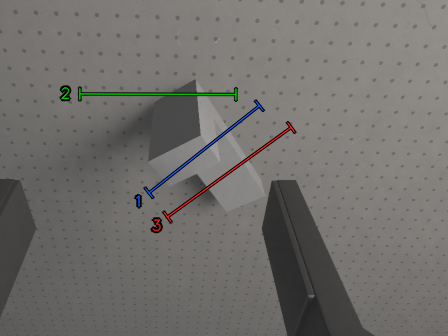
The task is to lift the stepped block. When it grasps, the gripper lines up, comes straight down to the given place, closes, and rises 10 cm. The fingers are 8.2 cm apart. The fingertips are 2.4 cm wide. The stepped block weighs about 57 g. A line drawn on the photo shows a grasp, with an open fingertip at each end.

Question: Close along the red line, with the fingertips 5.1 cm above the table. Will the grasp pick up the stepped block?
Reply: No
